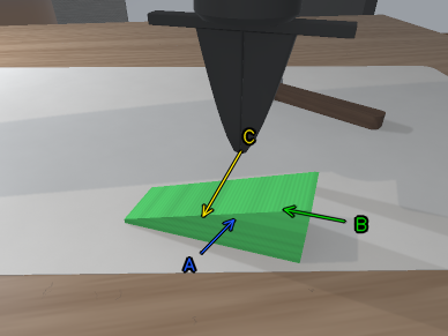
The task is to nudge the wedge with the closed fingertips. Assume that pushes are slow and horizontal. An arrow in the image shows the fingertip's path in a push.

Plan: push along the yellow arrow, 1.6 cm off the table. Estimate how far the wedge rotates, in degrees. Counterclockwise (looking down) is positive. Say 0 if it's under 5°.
37
